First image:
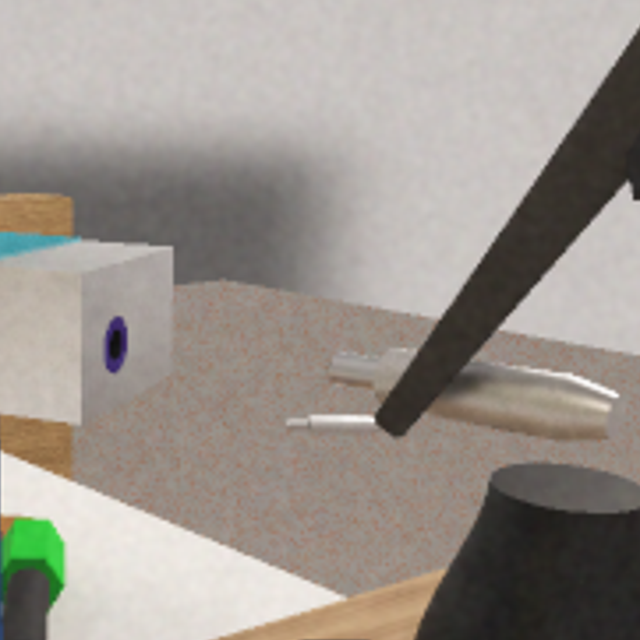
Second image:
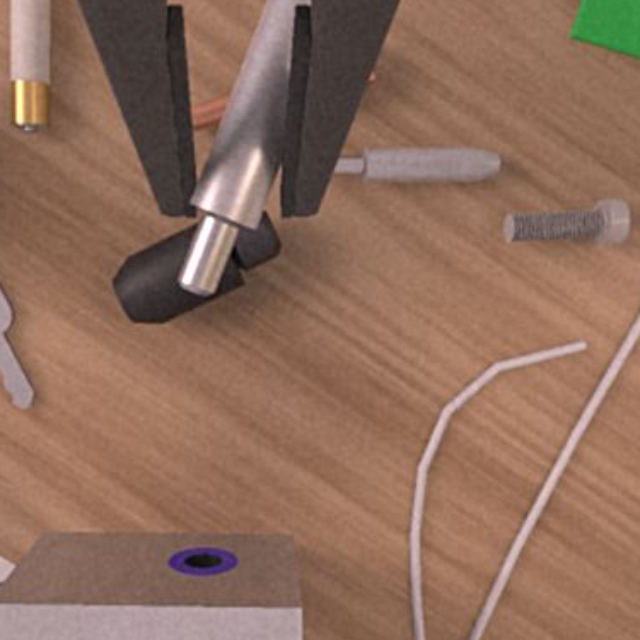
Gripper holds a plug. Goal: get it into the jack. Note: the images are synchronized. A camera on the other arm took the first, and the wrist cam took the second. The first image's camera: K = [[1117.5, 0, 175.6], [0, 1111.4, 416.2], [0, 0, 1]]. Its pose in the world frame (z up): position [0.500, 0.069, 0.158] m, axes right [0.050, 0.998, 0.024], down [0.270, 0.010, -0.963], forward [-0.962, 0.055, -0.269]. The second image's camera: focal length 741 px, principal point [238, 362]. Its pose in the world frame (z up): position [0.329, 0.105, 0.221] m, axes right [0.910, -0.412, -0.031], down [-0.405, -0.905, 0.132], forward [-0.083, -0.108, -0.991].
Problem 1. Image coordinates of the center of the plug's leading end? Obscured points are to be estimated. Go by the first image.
[334, 367]

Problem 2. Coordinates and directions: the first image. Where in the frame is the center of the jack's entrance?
[115, 345]

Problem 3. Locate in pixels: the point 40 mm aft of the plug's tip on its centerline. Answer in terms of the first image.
[563, 408]

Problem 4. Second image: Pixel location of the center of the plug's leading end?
[193, 290]

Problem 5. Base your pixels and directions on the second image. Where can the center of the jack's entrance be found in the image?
[203, 561]

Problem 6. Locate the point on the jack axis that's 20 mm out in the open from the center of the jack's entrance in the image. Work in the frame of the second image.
[202, 428]

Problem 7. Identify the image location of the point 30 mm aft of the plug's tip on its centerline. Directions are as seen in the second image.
[274, 82]

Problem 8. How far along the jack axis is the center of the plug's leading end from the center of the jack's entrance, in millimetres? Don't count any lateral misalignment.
39.7 mm

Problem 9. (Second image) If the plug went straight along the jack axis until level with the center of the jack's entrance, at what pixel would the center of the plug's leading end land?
[196, 561]

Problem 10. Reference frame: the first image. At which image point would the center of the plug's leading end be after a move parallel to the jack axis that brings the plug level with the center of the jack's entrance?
[118, 343]

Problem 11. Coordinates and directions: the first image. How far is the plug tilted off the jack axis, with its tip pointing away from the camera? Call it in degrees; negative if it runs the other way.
22

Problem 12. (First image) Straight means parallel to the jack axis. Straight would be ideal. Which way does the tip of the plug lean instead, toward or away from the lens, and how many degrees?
Away from the lens, 22°

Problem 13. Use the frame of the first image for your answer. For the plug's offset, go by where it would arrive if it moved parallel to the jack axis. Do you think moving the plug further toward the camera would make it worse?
No

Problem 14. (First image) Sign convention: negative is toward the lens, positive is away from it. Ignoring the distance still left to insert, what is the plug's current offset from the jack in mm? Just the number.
1.1

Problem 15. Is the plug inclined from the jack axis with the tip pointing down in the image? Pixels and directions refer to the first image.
no

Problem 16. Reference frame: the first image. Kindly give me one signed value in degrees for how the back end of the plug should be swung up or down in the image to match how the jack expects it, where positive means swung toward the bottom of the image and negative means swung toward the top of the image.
-3°

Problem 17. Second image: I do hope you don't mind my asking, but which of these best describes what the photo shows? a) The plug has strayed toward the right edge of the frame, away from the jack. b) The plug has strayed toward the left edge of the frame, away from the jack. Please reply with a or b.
b

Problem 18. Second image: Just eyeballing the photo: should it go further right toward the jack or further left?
It should go further right.
